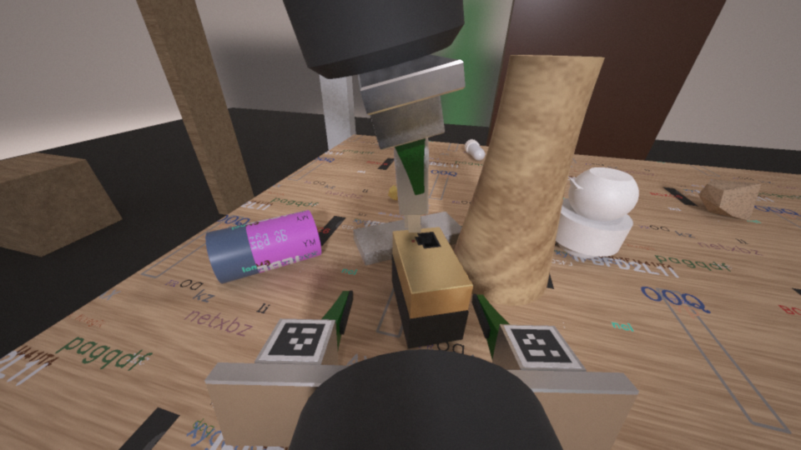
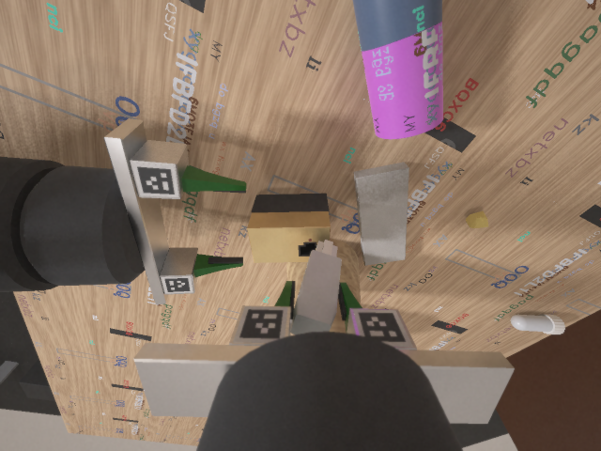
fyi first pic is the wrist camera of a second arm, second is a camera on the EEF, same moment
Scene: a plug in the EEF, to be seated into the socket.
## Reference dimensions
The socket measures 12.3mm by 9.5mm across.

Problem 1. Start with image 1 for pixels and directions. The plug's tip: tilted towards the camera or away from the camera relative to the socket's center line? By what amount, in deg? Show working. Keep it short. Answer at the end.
If it were straight, the plug would be seen about 57° from end-on
It's seen about 45° from end-on
Its rear end leans 57 - 45 = 12° towards the camera, so its tip points away from the camera
So: away, 12°
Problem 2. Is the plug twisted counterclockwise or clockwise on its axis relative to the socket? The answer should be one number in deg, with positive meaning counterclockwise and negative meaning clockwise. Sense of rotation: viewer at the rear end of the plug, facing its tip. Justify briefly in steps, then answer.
Across its tip, its midline runs from (407, 225) to (422, 225)
Matched to the socket, that would run from (407, 226) to (422, 223)
So it's rolled about 14° clockwise
So: -14
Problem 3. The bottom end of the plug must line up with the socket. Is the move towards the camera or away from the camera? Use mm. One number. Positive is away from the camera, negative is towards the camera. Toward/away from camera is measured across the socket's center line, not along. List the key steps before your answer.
Image 1: tip at (414, 225), socket at (428, 239)
Image 2: tip at (326, 247), socket at (310, 250)
Let g be the gap along the axis, d the offset away from image 1's camera, and s the offset to the right in image 1
s ≈ -8.2 mm
In image 1 it looks 7.5 mm out along the axis: 0.82 g + 0.58 d + 0.02 s = 7.5
In image 2 it looks 9.7 mm across the axis (right is positive): 0.95 d - 0.3 s = 9.7
Solving: g = 4.0 mm, d = 7.6 mm
So: -7.6
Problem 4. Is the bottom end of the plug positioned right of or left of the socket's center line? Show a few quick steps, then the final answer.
Tip at (414, 225), socket at (428, 239)
Gap along the axis ≈ 4.0 mm
Pushed straight in, it lands at (414, 231)
Its miss has a component of 14.9 px left
Scale that way ≈ 1.81 px/mm
Offset = 14.9 / 1.81 = 8.2 mm
So: left
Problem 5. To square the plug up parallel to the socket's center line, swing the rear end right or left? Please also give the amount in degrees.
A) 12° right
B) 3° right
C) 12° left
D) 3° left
B
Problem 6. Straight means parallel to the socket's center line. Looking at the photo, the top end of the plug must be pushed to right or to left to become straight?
right
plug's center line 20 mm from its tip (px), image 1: (413, 197)
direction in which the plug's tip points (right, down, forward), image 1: [0.07, 0.71, 0.70]
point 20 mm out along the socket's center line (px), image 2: (311, 275)
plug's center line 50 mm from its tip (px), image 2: (312, 317)
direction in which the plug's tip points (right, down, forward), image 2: [0.19, -0.48, 0.86]
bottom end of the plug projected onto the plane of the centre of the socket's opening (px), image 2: (326, 243)
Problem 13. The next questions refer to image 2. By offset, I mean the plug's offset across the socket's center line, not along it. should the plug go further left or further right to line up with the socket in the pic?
further left
